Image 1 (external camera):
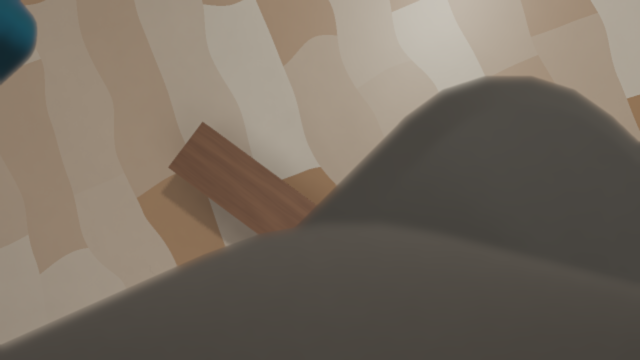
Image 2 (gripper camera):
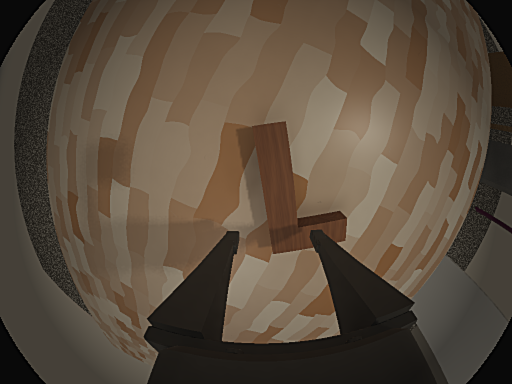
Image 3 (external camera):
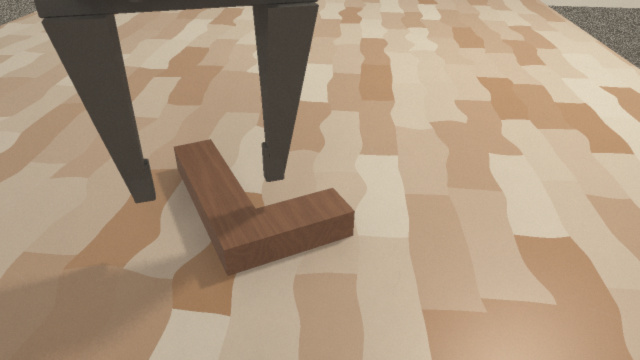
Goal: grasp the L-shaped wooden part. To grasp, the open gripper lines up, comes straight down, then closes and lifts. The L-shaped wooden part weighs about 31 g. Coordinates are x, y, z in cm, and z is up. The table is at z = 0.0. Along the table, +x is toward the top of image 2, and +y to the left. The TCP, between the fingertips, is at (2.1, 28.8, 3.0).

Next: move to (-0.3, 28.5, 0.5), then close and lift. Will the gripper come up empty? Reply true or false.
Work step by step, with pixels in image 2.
Open fingertips: (246, 242) and (302, 241)
Their height above the table: 0.5 cm
Way in: a finger hits the L-shaped wooden part at (314, 245).
Answer: true

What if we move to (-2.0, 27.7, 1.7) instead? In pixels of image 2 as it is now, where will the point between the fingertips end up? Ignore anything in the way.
(283, 265)

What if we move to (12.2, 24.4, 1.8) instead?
(339, 92)

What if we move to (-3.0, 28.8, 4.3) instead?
(272, 294)

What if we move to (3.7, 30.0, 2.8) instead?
(257, 212)

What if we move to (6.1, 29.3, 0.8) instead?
(267, 171)

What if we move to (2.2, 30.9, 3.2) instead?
(244, 235)

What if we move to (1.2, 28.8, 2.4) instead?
(274, 240)
